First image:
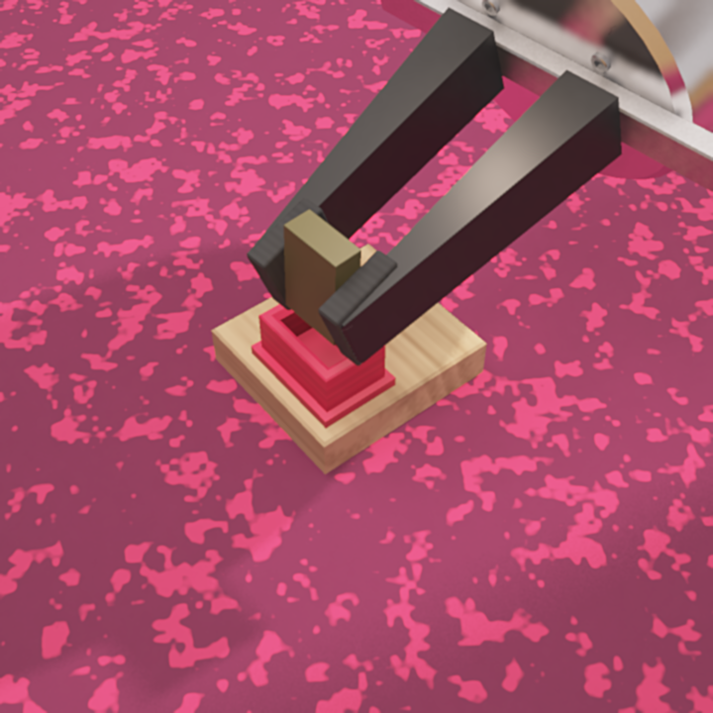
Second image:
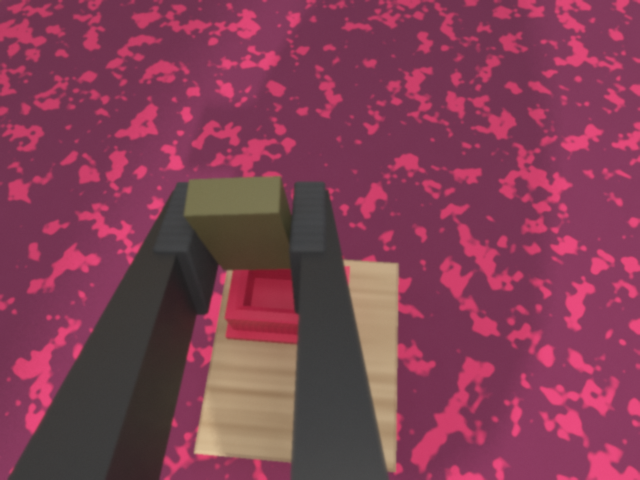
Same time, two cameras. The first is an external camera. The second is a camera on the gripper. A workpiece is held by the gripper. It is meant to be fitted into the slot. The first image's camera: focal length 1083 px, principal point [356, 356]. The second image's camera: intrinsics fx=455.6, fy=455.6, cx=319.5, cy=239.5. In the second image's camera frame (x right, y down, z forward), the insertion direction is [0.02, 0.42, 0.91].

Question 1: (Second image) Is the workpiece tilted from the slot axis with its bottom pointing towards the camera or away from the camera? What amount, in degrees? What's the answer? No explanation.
Towards, 1°
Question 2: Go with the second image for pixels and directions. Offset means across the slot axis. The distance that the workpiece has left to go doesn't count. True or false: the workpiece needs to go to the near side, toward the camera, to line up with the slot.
True
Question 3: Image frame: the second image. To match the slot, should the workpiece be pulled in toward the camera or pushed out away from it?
Pulled in
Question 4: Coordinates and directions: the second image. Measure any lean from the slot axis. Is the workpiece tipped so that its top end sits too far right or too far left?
left
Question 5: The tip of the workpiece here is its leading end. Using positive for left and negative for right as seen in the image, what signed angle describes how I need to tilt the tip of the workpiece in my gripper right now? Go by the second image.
3°
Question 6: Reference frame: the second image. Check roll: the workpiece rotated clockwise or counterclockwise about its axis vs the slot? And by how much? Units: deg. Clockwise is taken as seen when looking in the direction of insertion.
Counterclockwise, 5°
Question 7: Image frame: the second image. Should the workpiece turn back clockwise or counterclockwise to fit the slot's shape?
clockwise
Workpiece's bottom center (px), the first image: [321, 317]
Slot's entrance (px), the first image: [321, 329]
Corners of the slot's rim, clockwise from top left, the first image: [279, 316], [314, 296], [364, 342], [328, 364]
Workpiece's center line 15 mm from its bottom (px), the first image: [321, 274]
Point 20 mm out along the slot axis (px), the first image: [319, 272]
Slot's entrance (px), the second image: [285, 285]
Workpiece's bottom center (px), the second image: [261, 254]
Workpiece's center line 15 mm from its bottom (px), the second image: [247, 225]
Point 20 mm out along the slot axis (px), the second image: [276, 254]
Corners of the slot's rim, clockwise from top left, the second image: [248, 262], [327, 268], [324, 310], [241, 304]
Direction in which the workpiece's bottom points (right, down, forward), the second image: [0.07, 0.42, 0.90]
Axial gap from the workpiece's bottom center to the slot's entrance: 11.0 mm
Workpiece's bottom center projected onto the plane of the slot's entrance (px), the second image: [267, 271]
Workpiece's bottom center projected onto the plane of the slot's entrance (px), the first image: [322, 347]
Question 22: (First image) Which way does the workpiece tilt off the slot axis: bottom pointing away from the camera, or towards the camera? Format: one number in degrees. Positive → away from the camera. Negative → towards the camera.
2
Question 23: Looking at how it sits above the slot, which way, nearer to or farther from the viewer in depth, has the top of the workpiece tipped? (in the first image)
Toward the viewer
